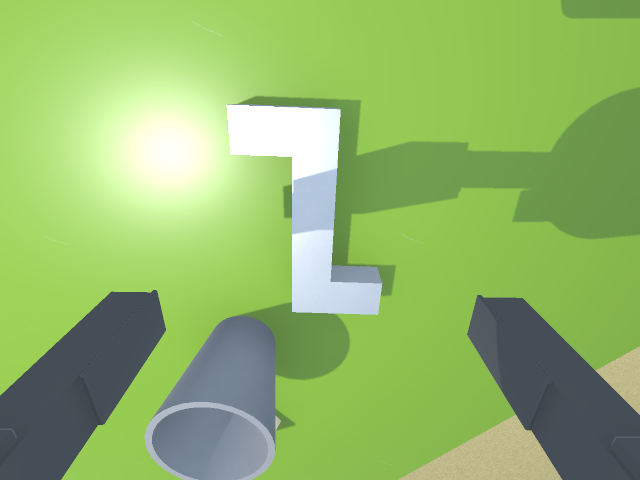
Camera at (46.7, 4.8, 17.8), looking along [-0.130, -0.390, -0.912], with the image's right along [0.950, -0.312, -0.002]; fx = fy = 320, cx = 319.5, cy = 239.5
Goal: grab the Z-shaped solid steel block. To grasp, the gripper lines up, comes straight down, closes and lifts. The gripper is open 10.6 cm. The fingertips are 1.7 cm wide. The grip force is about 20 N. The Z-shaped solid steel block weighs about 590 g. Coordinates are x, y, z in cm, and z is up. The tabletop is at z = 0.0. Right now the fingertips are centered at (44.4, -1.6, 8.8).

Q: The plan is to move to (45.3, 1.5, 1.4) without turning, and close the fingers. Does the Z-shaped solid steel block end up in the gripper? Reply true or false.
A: true

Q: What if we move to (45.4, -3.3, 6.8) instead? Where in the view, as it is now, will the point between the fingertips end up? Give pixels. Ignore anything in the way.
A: (352, 309)

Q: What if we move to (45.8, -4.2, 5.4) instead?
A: (363, 303)
